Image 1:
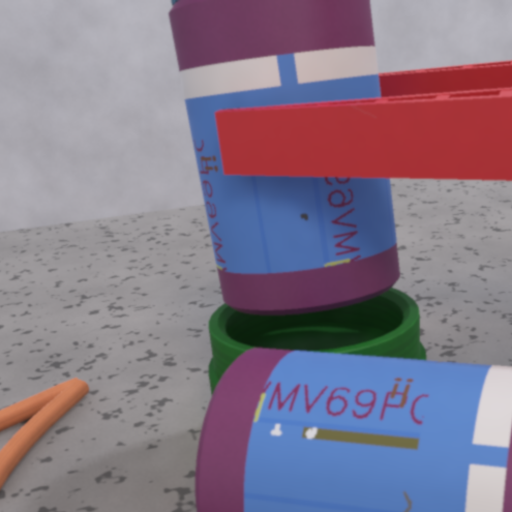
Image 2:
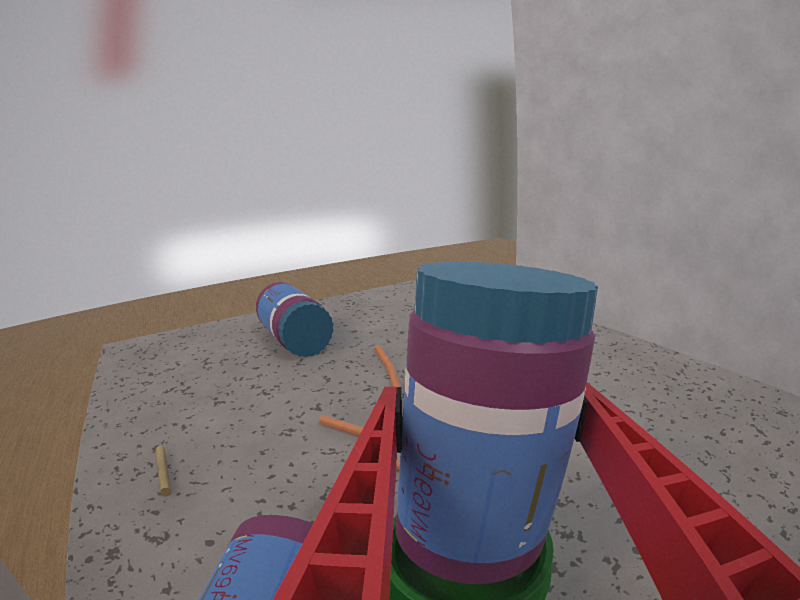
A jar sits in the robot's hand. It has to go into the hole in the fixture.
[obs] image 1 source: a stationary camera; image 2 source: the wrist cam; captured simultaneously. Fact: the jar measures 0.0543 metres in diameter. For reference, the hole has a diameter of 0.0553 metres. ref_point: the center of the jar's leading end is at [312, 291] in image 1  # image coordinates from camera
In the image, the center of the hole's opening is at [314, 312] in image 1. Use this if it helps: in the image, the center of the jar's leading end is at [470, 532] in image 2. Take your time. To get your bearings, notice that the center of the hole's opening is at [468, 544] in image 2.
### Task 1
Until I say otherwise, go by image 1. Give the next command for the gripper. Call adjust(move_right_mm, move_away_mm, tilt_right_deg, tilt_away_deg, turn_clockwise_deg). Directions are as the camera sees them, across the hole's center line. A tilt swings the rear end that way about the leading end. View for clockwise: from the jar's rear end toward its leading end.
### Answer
adjust(-0.1, -0.2, 4, -6, 0)
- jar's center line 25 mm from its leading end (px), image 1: [300, 208]
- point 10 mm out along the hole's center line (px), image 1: [311, 281]
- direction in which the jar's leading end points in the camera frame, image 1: [0.12, 0.93, 0.36]
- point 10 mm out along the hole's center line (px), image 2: [470, 527]
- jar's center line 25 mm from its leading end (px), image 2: [479, 479]
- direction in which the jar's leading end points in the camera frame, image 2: [-0.06, 0.98, 0.21]
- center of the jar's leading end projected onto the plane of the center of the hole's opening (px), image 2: [468, 544]
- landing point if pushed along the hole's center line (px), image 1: [314, 312]
